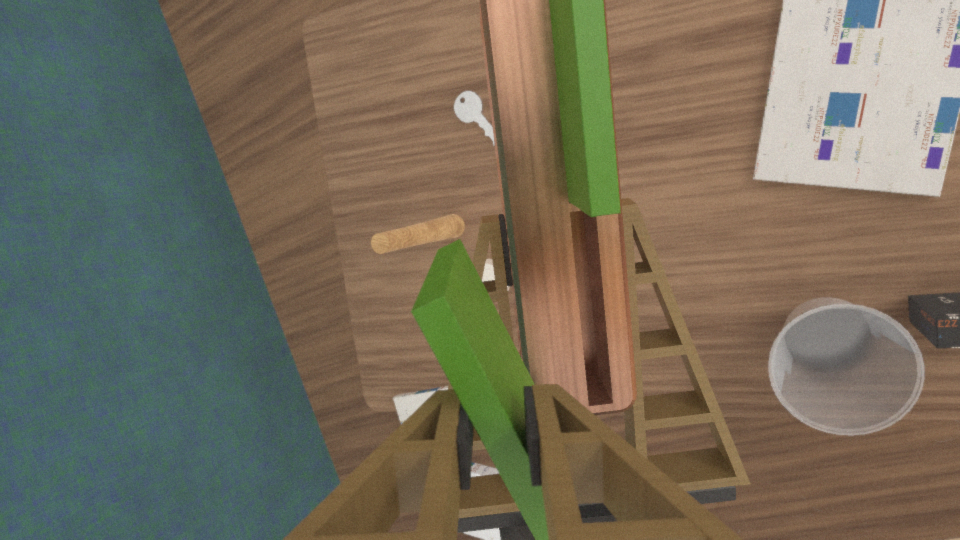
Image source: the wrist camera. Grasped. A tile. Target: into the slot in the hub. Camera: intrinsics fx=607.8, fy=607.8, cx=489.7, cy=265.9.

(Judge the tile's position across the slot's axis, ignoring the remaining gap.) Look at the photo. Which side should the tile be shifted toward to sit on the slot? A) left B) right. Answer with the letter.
B

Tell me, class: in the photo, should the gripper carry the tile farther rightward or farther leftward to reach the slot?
It should carry it farther rightward.

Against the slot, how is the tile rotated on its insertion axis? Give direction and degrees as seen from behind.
Anticlockwise 19°

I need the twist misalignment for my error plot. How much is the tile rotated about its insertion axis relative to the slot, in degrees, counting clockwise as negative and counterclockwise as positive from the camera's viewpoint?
19°

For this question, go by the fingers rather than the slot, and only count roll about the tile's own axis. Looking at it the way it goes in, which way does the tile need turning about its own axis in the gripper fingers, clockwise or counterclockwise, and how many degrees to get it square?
23° clockwise

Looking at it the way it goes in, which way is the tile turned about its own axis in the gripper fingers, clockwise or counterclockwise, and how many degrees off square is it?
23° counterclockwise

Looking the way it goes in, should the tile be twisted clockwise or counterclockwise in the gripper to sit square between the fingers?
It should be twisted clockwise in the gripper.
